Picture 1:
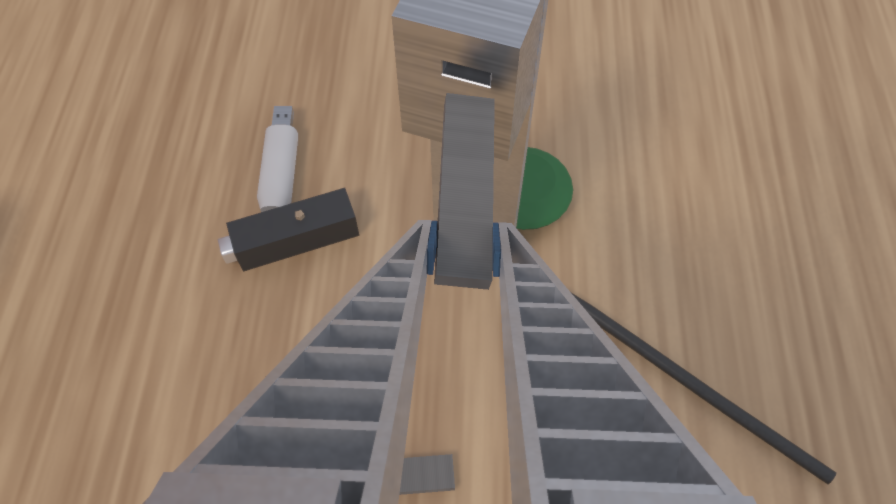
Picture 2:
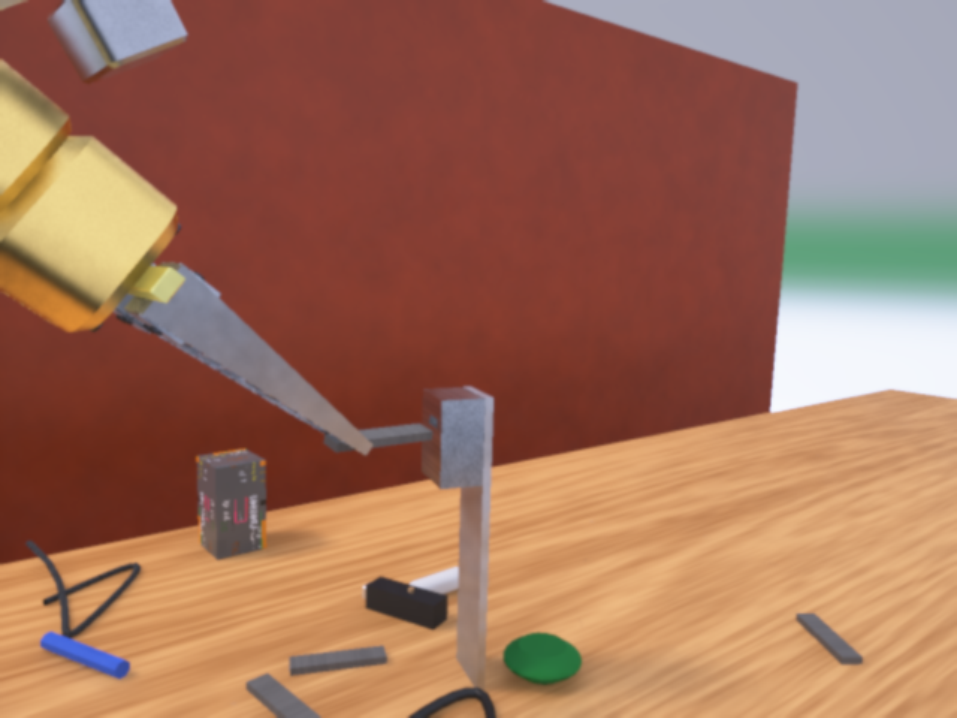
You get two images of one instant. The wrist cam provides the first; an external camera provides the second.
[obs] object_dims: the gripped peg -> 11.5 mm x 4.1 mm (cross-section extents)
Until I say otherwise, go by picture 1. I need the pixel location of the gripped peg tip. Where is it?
(469, 101)
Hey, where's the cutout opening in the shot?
(465, 74)
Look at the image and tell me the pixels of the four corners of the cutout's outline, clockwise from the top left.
(441, 61), (490, 73), (489, 87), (442, 74)
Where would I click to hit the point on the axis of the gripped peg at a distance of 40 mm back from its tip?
(464, 245)
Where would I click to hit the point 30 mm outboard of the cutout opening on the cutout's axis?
(421, 172)
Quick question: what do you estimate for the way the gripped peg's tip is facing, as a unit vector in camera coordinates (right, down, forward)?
[0.04, -0.86, 0.51]
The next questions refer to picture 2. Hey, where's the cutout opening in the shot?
(433, 421)
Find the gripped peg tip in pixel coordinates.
(425, 431)
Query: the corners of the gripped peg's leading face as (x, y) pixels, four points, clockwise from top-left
(419, 423), (433, 431), (431, 439), (418, 431)
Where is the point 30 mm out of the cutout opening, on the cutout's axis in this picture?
(370, 425)
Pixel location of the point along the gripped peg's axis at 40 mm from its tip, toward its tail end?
(349, 441)
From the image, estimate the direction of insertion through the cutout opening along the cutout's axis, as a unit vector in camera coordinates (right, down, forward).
[0.93, -0.02, 0.36]
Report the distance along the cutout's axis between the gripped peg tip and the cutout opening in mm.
4.5 mm
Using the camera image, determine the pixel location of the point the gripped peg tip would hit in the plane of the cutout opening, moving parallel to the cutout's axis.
(434, 431)
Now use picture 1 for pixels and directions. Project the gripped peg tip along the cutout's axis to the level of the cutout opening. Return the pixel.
(475, 87)
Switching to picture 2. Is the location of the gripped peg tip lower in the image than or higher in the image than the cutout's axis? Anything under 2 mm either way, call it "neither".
lower
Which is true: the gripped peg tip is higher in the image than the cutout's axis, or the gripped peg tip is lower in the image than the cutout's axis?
lower
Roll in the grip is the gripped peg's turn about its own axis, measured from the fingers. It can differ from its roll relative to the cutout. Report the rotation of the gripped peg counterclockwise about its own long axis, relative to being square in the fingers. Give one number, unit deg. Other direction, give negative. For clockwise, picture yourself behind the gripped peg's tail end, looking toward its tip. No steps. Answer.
-8
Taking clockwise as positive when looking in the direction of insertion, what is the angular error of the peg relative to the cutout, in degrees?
8°
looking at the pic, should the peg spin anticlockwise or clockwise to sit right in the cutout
anticlockwise
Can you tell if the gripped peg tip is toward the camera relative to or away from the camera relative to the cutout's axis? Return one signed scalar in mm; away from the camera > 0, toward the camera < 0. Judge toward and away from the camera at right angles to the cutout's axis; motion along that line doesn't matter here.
-1.4
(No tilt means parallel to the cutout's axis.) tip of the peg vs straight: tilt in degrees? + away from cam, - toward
+17°
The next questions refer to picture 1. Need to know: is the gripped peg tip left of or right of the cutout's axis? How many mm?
right, 3.4 mm
